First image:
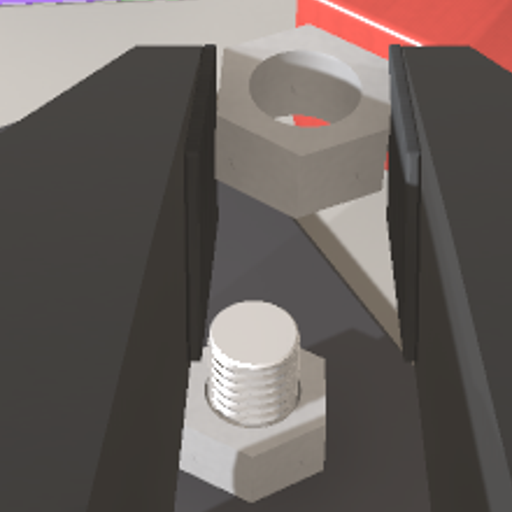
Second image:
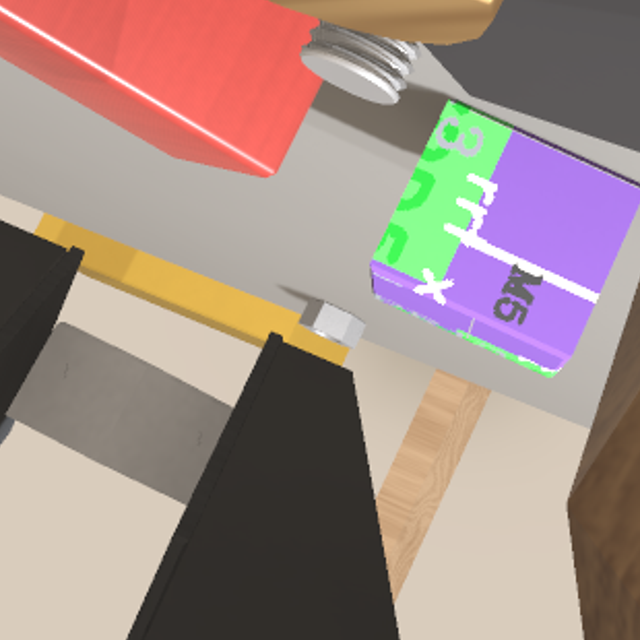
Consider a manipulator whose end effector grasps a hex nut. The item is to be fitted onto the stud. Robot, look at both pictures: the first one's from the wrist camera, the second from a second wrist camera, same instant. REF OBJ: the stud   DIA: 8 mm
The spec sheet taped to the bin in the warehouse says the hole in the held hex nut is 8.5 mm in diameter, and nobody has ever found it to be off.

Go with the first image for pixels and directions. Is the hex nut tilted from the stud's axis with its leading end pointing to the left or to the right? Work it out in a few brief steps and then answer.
Leading end at [299, 153]
10 mm back along its center line: [308, 55]
If it were straight, that would be at [303, 55]
The difference has a component of 5.0 px to the right
At about 13.55 px/mm, that's 5.0 / 13.55 = 0.4 mm
Its tail end leans asin(0.4 / 10) = 2° that way, so its leading end points to the left
Answer: Left

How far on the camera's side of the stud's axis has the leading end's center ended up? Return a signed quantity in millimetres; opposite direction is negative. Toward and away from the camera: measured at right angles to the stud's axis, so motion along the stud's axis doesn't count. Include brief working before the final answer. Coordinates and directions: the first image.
The first image: leading end at [299, 153], stud at [254, 332]
The second image: leading end at [149, 366], stud at [347, 80]
Let g be the gap along the axis, d the offset away from the first image's camera, and s the offset to the right in the first image
s ≈ 3.2 mm
In the first image it looks 13.9 mm out along the axis: 0.66 g + 0.75 d - 0.01 s = 13.9
In the second image it looks 22.9 mm out along the axis: 0.98 g + 0.21 d = 22.9
Solving: g = 23.9 mm, d = -2.4 mm
Answer: 2.4
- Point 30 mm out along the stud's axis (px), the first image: [259, 71]
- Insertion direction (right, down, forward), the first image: [-0.03, 0.72, 0.70]
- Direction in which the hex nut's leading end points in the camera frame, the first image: [-0.07, 0.71, 0.70]
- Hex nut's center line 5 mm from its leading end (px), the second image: [112, 434]
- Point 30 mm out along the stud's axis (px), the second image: [152, 472]
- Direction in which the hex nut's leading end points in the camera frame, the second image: [0.44, -0.87, 0.24]
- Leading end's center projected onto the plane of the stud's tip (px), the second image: [308, 53]
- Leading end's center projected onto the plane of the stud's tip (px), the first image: [291, 355]

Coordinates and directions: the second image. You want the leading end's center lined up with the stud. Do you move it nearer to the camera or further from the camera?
Further

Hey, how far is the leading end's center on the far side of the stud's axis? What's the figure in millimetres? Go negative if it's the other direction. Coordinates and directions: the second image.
-2.3
